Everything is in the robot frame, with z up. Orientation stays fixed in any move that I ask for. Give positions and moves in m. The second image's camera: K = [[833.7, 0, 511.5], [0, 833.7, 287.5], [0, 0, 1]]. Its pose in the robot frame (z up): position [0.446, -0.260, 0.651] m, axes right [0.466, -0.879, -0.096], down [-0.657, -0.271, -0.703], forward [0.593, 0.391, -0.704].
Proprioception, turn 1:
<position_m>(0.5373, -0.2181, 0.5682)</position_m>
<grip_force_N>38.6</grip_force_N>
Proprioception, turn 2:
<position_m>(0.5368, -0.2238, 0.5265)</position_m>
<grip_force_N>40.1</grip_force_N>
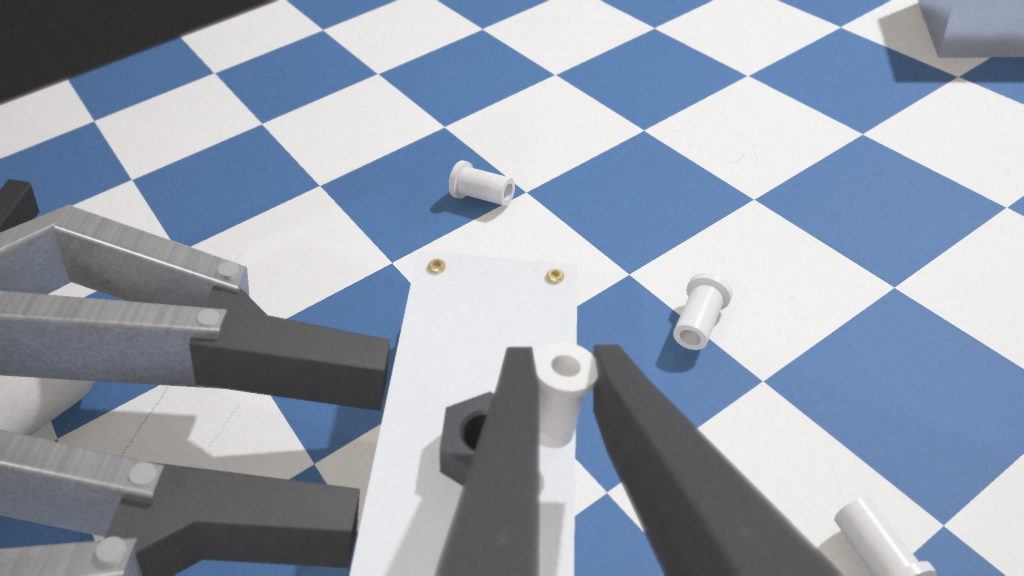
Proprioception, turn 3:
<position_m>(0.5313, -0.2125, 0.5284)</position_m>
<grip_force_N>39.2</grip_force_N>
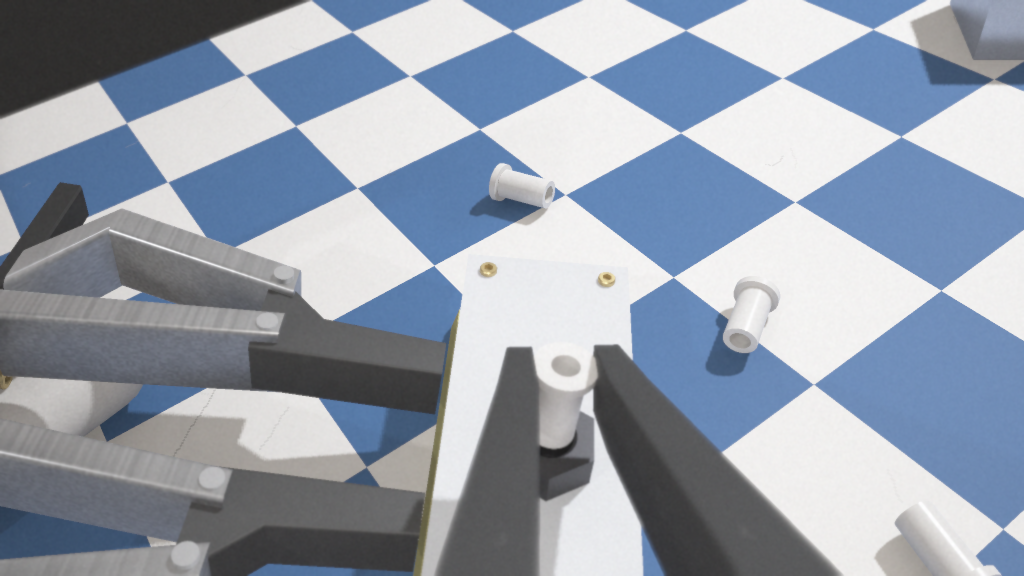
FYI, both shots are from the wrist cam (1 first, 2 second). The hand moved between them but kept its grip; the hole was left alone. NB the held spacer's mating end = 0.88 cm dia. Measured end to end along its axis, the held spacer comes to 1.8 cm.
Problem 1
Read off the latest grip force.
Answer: 39.2 N
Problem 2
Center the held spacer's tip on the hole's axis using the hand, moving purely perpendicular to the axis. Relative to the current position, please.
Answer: (0.0000, -0.0001, 0.0000)
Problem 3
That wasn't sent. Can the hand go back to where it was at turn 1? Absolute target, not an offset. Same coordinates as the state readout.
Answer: (0.5373, -0.2181, 0.5682)
